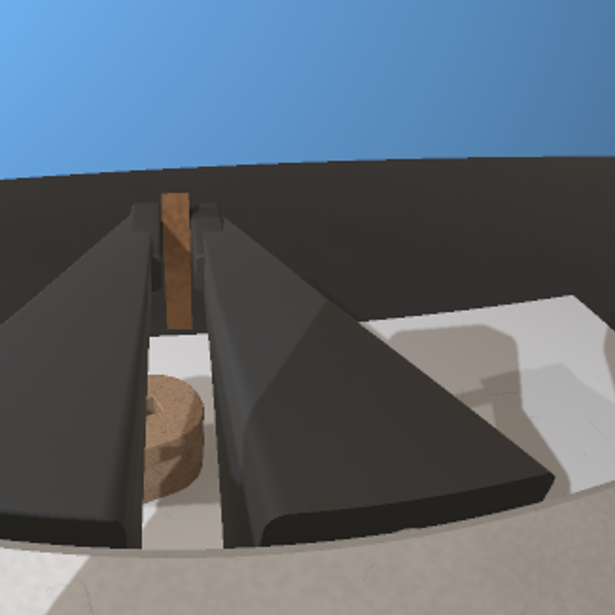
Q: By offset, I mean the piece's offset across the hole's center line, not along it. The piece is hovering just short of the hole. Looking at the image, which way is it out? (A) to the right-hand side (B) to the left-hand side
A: A

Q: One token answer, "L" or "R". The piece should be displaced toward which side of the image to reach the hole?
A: L

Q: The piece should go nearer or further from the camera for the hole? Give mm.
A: Nearer, 7 mm.

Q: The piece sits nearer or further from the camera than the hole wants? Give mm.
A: Further, 7 mm.

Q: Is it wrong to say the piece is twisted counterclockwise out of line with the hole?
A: Yes

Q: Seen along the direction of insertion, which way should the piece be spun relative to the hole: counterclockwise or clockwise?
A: It should be spun counterclockwise.

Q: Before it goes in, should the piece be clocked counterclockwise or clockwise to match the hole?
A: counterclockwise
